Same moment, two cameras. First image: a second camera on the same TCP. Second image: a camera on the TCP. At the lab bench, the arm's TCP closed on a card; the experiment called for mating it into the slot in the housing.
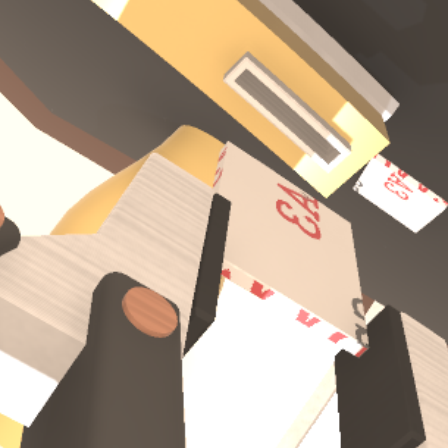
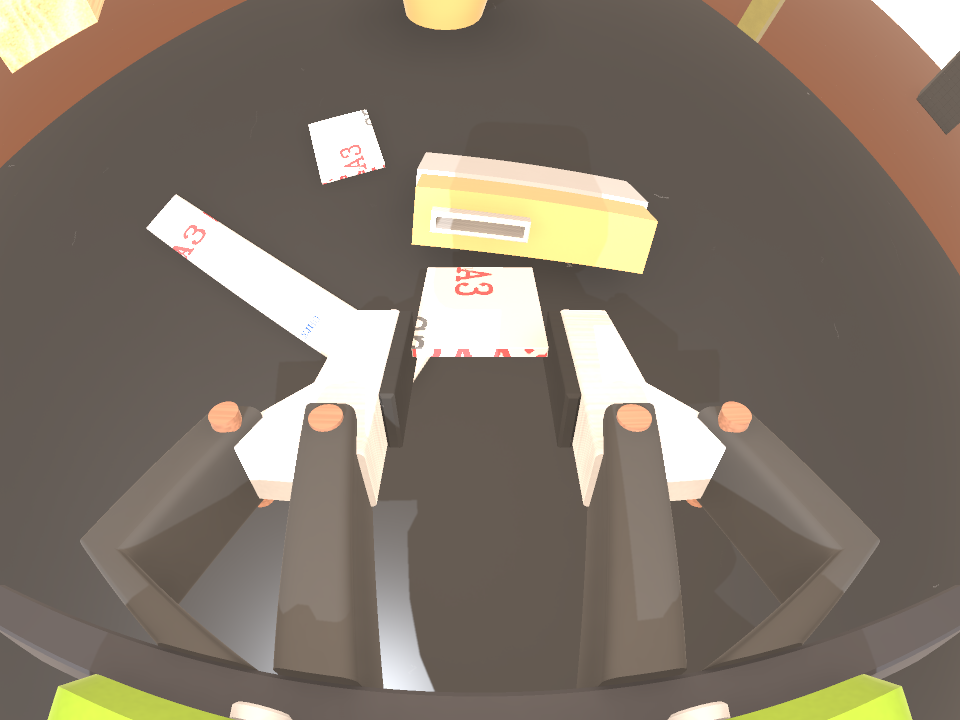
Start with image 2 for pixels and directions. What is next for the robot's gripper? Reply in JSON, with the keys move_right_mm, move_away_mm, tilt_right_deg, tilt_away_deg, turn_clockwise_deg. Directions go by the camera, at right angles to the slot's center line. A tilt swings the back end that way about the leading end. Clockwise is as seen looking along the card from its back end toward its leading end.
{"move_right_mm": 0.1, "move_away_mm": 0.1, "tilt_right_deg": 0, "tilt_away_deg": -1, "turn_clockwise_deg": 7}
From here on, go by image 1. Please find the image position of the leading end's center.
(287, 187)
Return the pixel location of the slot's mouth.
(288, 117)
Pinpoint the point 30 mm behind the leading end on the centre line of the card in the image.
(287, 297)
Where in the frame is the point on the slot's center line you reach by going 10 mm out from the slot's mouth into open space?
(288, 137)
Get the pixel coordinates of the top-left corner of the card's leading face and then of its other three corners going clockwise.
(228, 140), (350, 222), (342, 231), (220, 150)
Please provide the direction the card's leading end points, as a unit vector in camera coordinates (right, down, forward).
[0.00, -0.60, 0.80]
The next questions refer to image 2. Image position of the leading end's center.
(479, 270)
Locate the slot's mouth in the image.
(480, 227)
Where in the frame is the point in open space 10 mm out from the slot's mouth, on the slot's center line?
(480, 240)
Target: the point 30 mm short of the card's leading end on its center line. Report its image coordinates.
(479, 346)
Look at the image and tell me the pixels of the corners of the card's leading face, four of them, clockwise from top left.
(427, 267), (532, 267), (531, 275), (428, 275)
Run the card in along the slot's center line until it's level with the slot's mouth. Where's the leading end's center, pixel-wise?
(479, 226)
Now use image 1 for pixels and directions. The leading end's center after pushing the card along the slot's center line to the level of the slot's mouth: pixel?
(288, 118)
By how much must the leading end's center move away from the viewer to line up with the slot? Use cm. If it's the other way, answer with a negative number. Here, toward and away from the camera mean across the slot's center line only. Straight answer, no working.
-0.02
